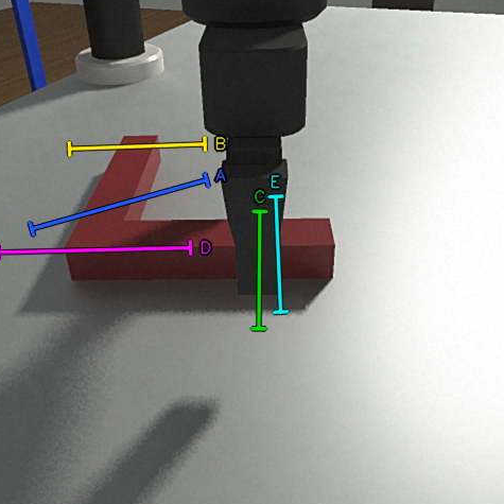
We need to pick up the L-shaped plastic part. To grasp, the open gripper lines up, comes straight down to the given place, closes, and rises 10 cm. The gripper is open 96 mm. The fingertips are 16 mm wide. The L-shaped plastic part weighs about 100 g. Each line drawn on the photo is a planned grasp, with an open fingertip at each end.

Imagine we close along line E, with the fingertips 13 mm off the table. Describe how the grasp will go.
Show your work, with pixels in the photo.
Open fingertips: (280, 312) and (275, 196)
Way in: clear.
The fingers overlap it by 6 mm from their tips.
Width at the pads: 23 mm
Once gripped, the pads press on it head-on.
Weight: about 100 g
Center of mass: (163, 217), 69 mm horizontally from the middle of where it's gripped
The pads can hold that.
Answer: It's held firmly, and lifts cleanly.
